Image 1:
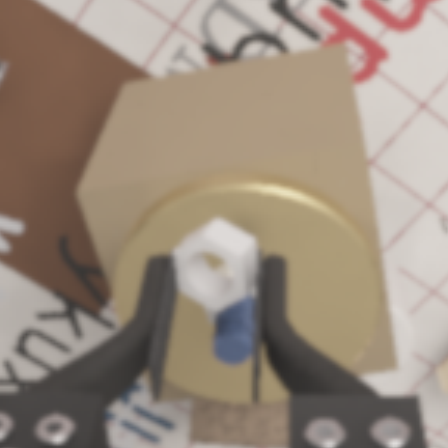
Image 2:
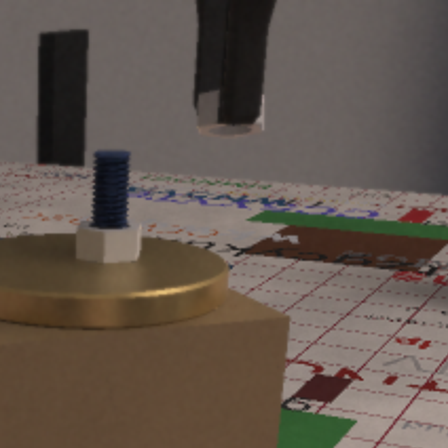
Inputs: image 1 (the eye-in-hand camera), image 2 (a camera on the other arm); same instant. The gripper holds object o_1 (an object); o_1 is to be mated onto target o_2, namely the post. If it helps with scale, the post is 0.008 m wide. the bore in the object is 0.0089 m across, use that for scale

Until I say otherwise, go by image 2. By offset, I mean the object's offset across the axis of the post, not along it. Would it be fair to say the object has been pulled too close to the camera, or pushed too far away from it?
pushed
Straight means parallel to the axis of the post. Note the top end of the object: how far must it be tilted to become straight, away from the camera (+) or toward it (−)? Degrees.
-20°
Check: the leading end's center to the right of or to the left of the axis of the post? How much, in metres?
right, 0.0239 m
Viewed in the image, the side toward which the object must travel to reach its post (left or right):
Left
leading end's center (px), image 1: (225, 255)
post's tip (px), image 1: (232, 351)
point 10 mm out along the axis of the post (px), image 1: (229, 384)
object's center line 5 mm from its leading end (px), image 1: (213, 269)
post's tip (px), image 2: (112, 152)
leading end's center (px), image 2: (230, 130)
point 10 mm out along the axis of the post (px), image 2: (114, 101)
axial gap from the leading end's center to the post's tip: 0.0038 m
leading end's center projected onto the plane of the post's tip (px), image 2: (228, 149)
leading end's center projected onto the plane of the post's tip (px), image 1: (226, 243)
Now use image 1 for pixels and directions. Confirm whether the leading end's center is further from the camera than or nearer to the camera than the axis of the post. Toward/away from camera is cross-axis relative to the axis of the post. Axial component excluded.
nearer
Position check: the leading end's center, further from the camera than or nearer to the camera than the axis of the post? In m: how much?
nearer, 0.0246 m
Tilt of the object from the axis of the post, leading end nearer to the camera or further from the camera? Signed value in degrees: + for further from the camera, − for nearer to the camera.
+1
